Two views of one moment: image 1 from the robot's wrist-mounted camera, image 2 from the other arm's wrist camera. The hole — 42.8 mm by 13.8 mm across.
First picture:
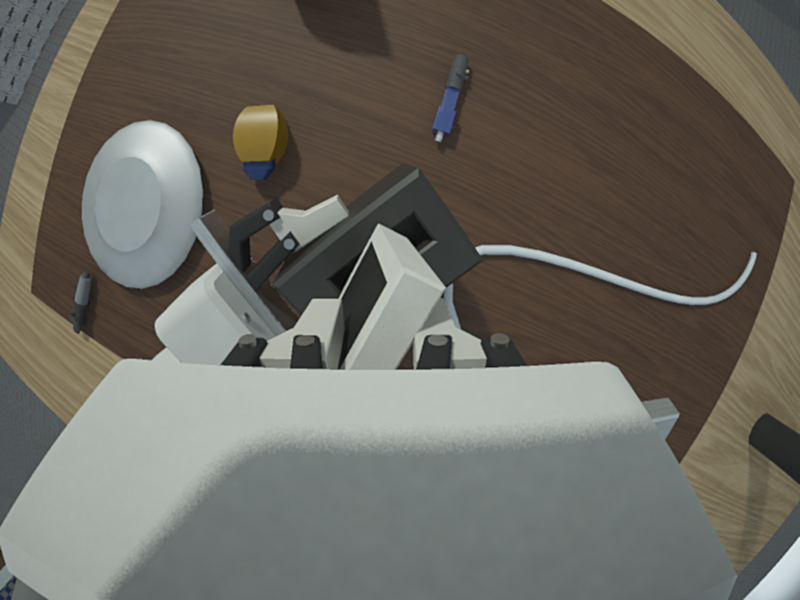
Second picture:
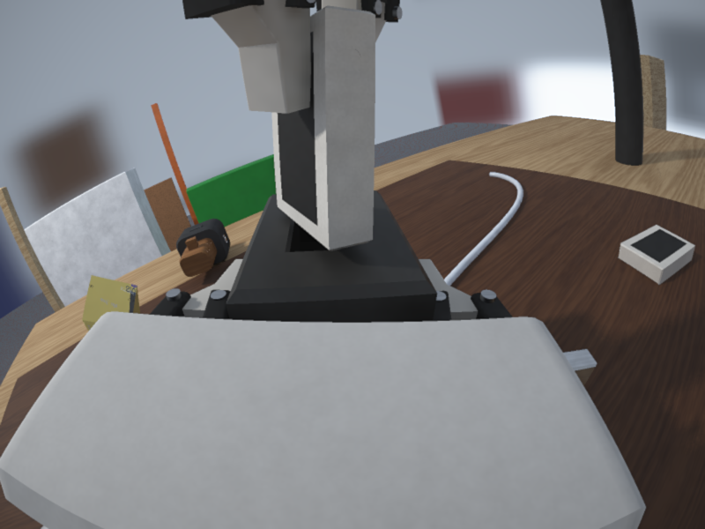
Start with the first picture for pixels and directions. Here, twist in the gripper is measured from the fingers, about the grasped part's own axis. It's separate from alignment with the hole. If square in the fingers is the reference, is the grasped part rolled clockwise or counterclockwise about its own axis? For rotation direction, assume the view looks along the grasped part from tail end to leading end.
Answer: Clockwise
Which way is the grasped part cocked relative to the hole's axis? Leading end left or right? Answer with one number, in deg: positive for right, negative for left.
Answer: -2
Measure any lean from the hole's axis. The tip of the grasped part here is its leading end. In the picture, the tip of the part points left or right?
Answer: left
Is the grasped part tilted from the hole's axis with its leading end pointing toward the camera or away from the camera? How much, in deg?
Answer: 1° away
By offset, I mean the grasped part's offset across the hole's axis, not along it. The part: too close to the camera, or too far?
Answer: Too far
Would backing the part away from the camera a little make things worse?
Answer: Yes
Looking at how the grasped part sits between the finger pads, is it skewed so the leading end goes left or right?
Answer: Left
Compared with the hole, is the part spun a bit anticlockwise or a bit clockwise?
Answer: anticlockwise
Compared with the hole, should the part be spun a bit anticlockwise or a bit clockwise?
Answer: clockwise
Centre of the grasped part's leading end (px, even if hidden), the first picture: (367, 276)
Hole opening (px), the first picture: (381, 260)
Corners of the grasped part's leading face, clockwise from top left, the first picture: (379, 226), (403, 238), (357, 322), (333, 312)
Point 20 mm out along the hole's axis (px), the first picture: (385, 277)
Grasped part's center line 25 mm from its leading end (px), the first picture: (373, 299)
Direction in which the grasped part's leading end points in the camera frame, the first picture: [-0.15, -0.36, 0.92]
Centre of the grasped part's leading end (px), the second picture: (317, 223)
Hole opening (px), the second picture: (314, 220)
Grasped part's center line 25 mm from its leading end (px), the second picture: (315, 140)
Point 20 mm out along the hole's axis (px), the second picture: (312, 159)
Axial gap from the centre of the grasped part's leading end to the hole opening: 2.0 mm
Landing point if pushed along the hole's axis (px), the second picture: (318, 229)
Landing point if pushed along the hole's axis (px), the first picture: (367, 274)
